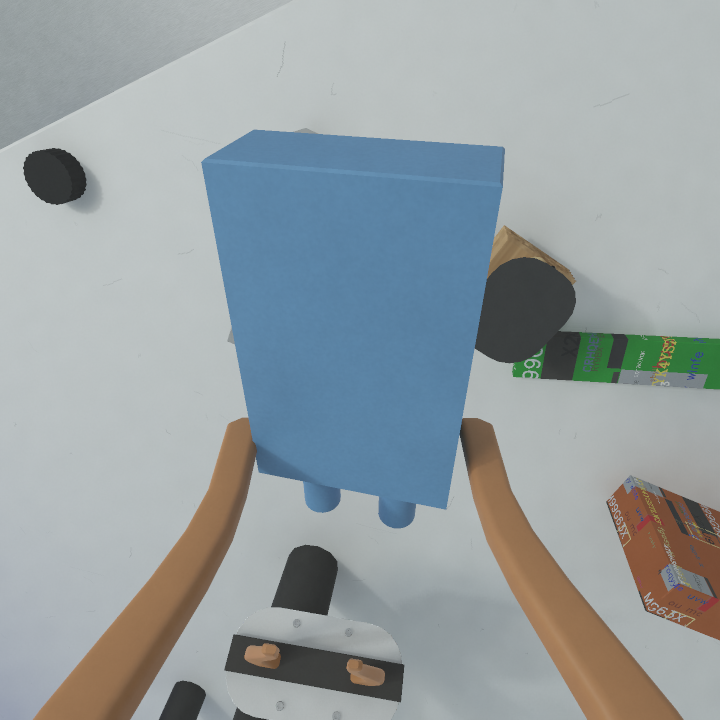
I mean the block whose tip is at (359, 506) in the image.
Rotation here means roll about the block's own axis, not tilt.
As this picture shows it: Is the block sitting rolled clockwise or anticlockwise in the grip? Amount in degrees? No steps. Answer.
Clockwise, 14°
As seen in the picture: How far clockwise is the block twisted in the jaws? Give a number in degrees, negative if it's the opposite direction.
+14
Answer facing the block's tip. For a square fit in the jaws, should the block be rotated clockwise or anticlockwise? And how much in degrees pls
Clockwise, 14°
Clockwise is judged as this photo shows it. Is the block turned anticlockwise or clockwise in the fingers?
Clockwise
